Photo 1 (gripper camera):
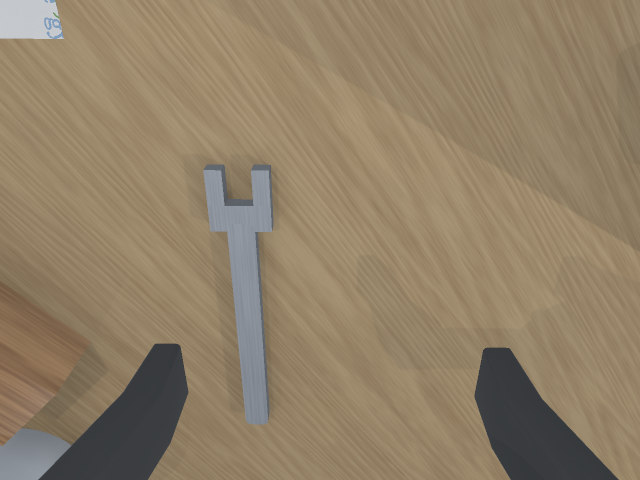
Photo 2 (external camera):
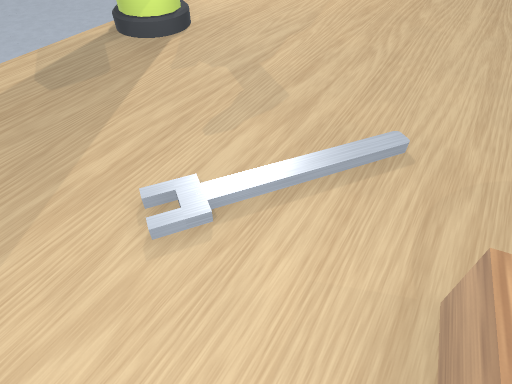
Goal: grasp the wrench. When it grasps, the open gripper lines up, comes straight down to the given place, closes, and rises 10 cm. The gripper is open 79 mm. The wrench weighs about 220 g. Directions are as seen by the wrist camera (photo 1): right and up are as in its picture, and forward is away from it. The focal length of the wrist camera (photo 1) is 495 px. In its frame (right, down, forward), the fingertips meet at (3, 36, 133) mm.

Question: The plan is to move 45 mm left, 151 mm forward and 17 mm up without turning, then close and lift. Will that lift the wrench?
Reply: Yes

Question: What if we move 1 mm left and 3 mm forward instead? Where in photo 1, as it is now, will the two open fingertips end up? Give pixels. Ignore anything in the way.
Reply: (183, 367) and (470, 371)

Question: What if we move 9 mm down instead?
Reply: (184, 402) and (478, 406)
